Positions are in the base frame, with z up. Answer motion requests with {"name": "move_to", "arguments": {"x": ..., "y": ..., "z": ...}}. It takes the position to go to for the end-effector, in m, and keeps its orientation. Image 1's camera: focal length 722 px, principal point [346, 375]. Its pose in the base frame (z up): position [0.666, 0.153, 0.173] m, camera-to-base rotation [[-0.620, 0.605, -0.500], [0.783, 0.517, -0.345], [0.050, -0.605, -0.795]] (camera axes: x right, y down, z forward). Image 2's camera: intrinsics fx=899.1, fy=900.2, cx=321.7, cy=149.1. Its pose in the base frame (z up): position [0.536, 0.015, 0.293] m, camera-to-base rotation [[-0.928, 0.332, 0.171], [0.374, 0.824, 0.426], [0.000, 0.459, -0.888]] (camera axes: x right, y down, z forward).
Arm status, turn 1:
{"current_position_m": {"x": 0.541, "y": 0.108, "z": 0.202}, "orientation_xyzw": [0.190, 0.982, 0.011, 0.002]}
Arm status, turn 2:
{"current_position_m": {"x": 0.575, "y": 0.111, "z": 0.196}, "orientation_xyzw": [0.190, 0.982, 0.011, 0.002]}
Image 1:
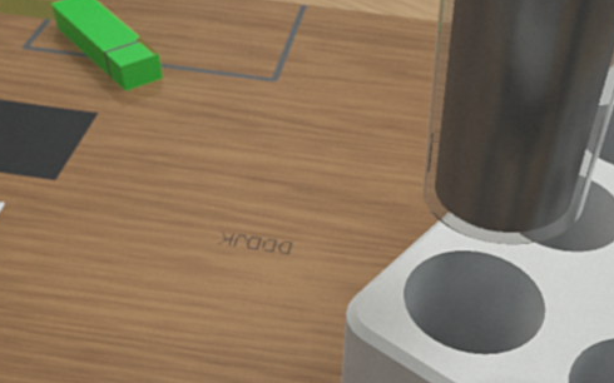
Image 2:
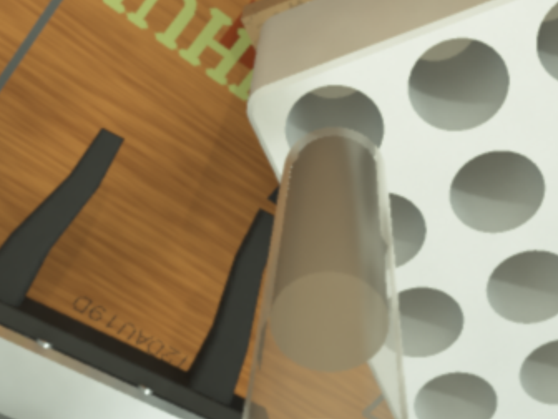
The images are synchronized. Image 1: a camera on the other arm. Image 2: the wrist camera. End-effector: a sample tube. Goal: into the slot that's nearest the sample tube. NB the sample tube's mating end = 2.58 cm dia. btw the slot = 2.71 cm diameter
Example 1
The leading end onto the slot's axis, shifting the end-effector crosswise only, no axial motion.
{"name": "move_to", "arguments": {"x": 0.575, "y": 0.111, "z": 0.196}}

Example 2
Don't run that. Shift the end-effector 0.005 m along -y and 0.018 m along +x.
{"name": "move_to", "arguments": {"x": 0.593, "y": 0.106, "z": 0.196}}

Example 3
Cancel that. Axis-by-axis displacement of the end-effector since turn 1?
{"x": 0.034, "y": 0.003, "z": -0.006}
